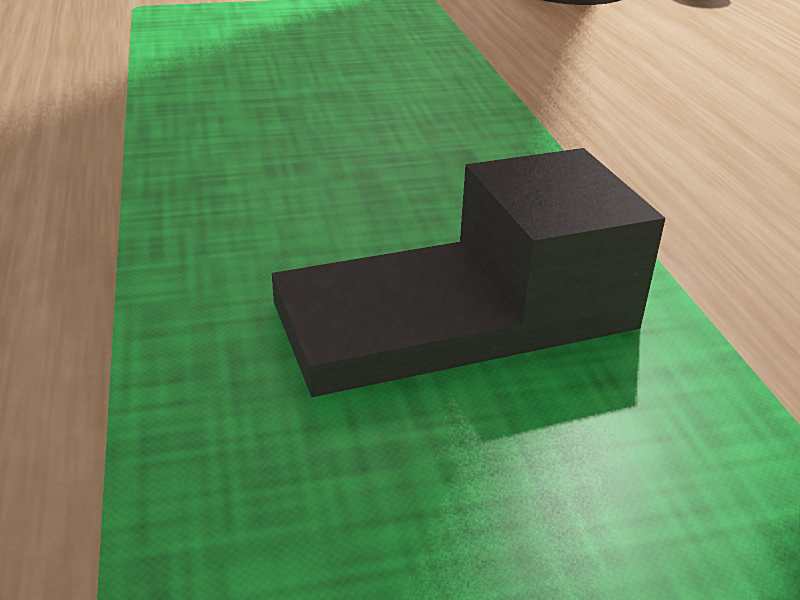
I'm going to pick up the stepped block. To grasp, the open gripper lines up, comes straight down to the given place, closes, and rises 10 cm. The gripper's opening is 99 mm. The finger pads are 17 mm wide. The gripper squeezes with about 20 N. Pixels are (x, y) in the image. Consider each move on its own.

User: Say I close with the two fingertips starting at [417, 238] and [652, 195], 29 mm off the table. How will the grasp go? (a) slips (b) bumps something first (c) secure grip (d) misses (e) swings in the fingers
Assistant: c

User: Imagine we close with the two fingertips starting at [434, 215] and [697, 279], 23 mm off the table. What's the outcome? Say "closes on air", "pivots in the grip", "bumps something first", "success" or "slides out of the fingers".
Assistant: success
